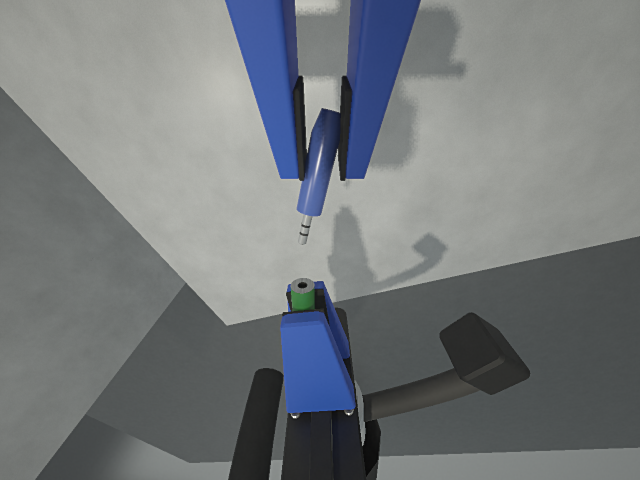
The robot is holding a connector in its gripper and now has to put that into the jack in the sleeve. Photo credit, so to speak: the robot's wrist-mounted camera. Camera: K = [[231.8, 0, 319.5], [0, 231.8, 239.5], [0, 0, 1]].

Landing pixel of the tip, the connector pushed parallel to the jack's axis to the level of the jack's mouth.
x=303, y=280
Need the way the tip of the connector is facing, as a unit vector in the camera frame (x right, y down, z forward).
[-0.23, 0.87, 0.45]
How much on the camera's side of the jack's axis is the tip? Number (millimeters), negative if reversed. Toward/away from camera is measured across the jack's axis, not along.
-3.3
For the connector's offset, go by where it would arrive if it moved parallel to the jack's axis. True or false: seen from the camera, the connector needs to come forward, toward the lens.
True
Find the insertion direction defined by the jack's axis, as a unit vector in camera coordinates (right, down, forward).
[0.00, 0.88, 0.48]
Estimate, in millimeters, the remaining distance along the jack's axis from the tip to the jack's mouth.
18.7 mm
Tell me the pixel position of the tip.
x=301, y=243
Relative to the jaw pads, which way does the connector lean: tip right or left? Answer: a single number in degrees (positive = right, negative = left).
-13
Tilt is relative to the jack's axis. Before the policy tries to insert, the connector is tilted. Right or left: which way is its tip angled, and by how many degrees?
Left, 13 degrees
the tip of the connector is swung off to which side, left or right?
left
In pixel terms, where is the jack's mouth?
x=302, y=285
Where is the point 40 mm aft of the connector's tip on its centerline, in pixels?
x=325, y=136
